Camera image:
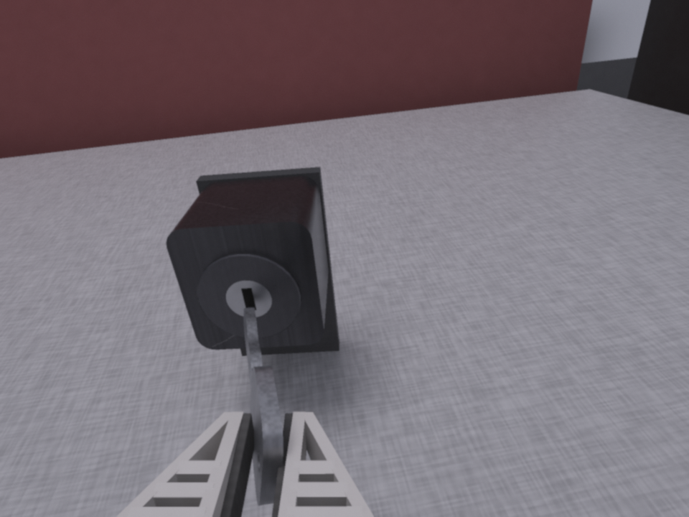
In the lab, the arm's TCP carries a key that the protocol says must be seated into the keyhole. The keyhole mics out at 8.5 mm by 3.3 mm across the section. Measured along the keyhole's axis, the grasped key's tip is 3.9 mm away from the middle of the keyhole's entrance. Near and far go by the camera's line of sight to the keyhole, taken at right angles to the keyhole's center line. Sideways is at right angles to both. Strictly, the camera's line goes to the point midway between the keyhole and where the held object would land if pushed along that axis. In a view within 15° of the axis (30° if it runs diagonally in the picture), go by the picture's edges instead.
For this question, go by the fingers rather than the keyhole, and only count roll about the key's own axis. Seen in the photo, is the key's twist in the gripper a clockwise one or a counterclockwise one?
It's a clockwise twist.

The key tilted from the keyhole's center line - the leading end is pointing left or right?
Left

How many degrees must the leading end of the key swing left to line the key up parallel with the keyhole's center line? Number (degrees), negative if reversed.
-15

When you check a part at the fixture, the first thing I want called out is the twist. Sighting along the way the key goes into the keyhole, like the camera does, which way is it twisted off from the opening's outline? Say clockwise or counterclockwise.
clockwise

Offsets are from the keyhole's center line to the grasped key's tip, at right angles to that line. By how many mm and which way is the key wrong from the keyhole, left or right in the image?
0.9 mm right

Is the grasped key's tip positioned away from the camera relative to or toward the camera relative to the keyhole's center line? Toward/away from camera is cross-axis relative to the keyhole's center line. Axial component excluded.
Away

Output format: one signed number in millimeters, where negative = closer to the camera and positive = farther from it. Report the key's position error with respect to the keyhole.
1.5

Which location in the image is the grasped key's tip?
[248, 311]

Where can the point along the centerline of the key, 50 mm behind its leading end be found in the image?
[267, 455]

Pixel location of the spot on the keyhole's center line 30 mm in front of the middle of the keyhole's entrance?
[225, 370]

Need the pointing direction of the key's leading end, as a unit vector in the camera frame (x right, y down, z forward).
[-0.26, -0.50, 0.83]

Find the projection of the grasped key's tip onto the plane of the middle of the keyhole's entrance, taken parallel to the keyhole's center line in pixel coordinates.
[250, 304]
